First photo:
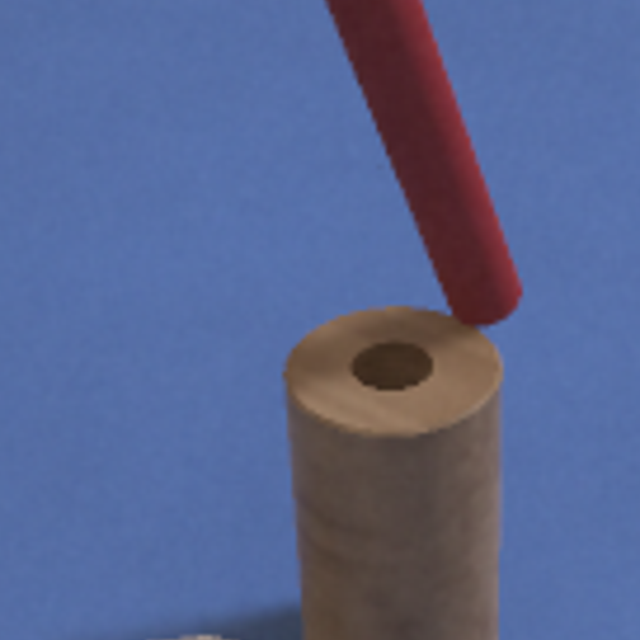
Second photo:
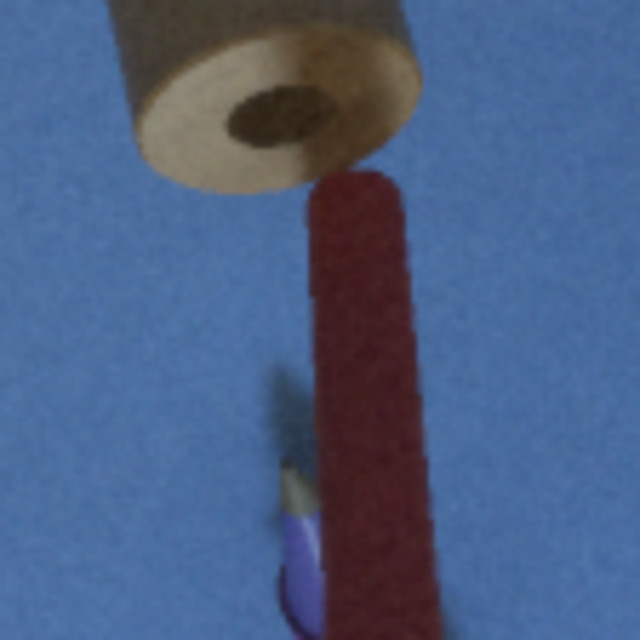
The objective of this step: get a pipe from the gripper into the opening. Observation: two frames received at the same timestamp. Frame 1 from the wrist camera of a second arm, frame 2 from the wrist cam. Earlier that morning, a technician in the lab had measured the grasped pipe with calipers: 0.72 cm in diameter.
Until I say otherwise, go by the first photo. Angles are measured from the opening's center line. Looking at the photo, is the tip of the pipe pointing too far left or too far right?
It's pointing too far right.
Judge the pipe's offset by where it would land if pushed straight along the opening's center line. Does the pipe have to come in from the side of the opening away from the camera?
Yes
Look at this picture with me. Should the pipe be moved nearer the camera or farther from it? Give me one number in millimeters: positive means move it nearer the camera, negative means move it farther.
+8.9 mm
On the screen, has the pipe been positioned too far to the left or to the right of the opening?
It has been positioned too far to the right.
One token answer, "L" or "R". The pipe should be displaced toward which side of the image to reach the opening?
L
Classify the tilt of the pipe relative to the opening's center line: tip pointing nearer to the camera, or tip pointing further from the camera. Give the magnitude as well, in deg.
17° further
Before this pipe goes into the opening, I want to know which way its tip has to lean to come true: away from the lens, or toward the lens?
Toward the lens
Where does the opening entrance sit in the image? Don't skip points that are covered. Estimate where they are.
(392, 365)
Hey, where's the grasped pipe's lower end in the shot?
(485, 297)
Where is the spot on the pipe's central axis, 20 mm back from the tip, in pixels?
(432, 156)
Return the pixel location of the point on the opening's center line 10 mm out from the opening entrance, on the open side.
(389, 275)
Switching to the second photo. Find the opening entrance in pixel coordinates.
(280, 116)
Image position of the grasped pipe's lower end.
(354, 205)
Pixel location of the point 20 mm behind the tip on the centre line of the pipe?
(367, 396)
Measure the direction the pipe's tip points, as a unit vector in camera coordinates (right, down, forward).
[-0.01, -0.61, 0.79]
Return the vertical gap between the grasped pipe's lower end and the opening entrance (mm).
1.5
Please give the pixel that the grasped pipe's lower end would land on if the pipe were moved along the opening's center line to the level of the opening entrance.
(350, 188)
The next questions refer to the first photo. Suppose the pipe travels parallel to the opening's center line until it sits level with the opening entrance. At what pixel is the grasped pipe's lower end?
(485, 310)
